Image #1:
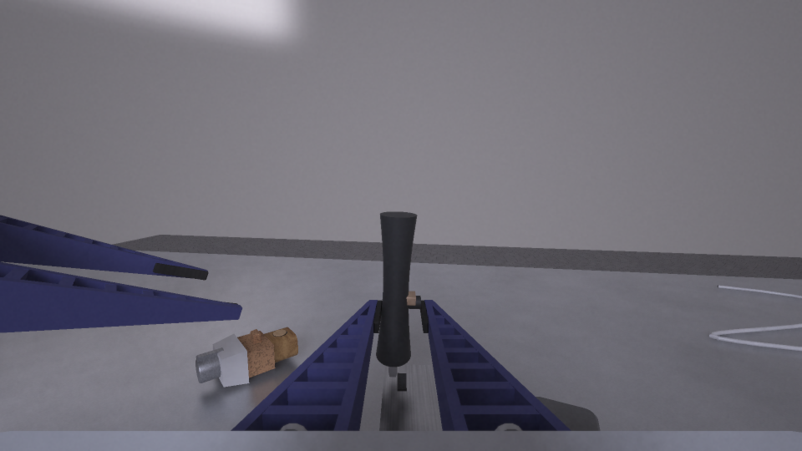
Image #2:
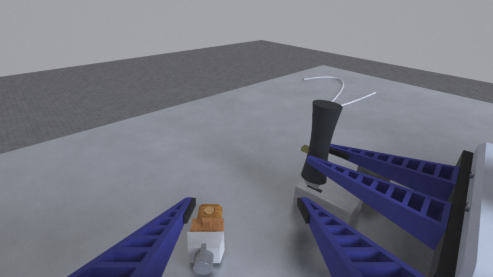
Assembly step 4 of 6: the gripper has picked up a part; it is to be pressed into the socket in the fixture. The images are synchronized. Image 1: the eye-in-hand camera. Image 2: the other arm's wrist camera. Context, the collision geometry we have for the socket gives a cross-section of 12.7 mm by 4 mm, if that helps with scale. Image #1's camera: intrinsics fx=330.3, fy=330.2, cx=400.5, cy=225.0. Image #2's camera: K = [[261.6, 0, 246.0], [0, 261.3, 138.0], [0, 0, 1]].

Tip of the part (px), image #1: [392, 370]
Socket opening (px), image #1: [401, 381]
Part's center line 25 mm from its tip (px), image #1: [394, 315]
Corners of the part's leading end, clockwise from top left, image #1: [390, 364], [396, 364], [395, 377], [389, 376]
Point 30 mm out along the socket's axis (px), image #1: [402, 315]
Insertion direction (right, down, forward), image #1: [-0.01, 0.99, 0.15]
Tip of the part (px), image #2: [311, 185]
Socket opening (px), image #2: [314, 188]
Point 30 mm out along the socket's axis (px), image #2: [320, 157]
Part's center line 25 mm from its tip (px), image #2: [316, 159]
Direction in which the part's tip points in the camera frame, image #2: [-0.03, 0.88, 0.47]
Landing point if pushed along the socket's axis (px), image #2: [311, 190]
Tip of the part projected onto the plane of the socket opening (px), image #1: [392, 380]

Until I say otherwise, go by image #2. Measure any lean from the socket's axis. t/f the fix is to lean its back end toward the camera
true

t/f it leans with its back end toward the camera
false

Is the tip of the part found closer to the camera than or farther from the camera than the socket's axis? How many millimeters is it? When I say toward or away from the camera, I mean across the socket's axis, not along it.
3.2 mm closer

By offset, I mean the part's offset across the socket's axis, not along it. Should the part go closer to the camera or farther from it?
Farther

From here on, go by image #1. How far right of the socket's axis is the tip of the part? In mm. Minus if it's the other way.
-3.9

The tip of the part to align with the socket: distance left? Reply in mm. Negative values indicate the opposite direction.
-3.9
